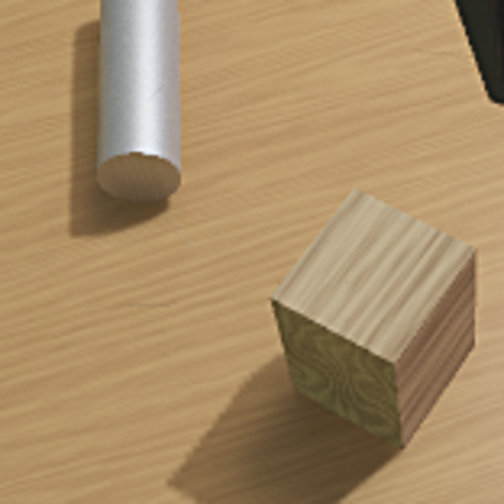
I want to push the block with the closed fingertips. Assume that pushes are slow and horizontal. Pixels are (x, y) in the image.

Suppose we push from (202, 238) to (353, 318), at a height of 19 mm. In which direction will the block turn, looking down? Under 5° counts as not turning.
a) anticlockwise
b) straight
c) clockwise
b
